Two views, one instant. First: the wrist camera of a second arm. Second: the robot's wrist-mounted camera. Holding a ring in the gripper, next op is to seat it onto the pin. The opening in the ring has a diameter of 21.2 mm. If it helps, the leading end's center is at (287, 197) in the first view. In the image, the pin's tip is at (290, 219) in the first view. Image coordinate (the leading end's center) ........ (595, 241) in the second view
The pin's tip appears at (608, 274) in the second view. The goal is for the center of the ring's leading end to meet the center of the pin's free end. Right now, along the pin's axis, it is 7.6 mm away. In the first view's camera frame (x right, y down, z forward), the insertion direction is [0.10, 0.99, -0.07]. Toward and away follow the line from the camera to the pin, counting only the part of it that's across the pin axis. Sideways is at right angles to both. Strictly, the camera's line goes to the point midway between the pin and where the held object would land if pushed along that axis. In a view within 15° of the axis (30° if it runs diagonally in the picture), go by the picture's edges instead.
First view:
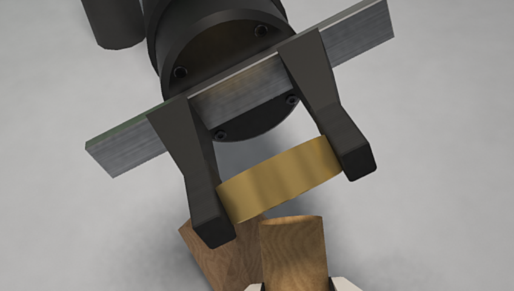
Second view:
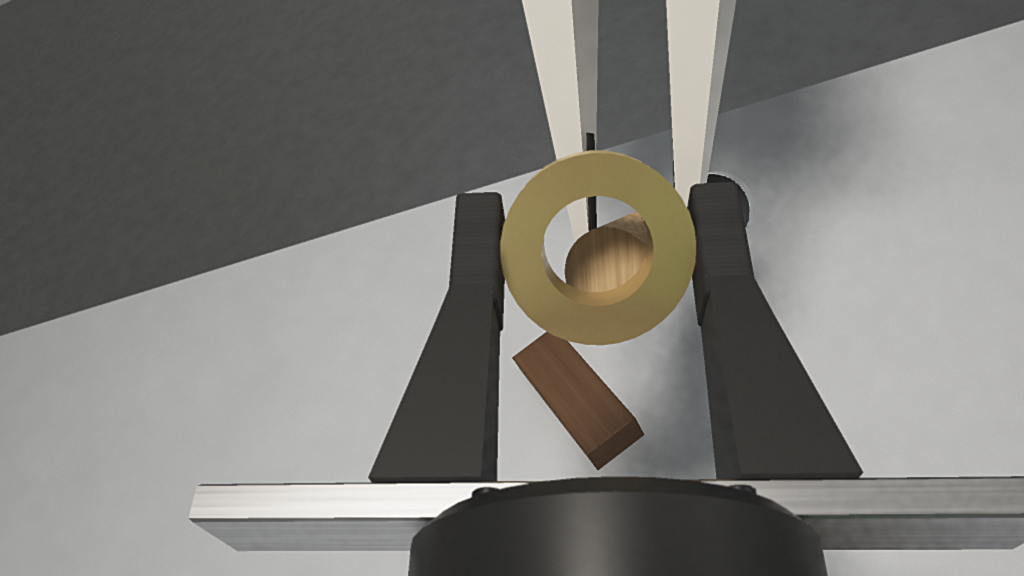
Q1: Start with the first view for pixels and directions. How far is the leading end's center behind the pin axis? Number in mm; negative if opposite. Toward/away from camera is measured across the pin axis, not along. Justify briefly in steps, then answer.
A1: The first view: leading end at (287, 197), pin at (290, 219)
The second view: leading end at (595, 241), pin at (608, 274)
Let g be the gap along the axis, d the offset away from the first view's camera, and s the offset to the right in the first view
s ≈ -0.1 mm
In the first view it looks 6.6 mm out along the axis: 0.99 g + 0.11 d = 6.6
In the second view it looks -7.1 mm across the axis (down is positive): 0.86 d - 0.5 s = -7.1
Solving: g = 7.6 mm, d = -8.3 mm
=> -8.3

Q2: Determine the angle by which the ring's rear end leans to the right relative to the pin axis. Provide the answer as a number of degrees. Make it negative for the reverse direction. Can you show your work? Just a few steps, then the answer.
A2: Leading end at (287, 197)
10 mm back along its center line: (273, 168)
If it were straight, that would be at (284, 164)
The difference has a component of 11.5 px to the left
At about 3.28 px/mm, that's 11.5 / 3.28 = 3.5 mm
Its rear end leans asin(3.5 / 10) = 20° that way, so its leading end points to the right
=> -20
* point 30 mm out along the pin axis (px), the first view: (280, 127)
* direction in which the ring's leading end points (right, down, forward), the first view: [0.44, 0.89, -0.10]
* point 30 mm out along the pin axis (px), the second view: (557, 306)
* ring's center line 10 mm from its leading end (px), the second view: (597, 250)
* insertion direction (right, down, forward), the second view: [0.42, -0.22, 0.88]
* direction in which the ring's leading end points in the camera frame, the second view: [0.07, -0.23, 0.97]
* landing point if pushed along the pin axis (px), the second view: (607, 236)
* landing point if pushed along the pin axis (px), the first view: (290, 222)

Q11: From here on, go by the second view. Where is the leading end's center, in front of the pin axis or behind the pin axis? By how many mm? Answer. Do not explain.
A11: in front, 3.8 mm

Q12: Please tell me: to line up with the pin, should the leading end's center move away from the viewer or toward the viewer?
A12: away
